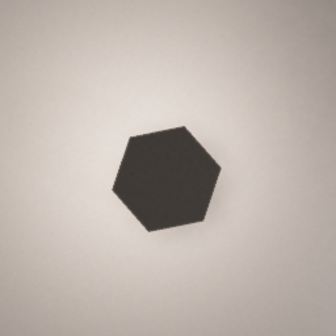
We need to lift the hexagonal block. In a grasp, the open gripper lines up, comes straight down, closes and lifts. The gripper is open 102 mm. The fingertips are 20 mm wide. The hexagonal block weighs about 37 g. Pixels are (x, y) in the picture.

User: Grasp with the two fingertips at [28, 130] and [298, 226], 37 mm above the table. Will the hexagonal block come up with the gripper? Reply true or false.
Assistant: true
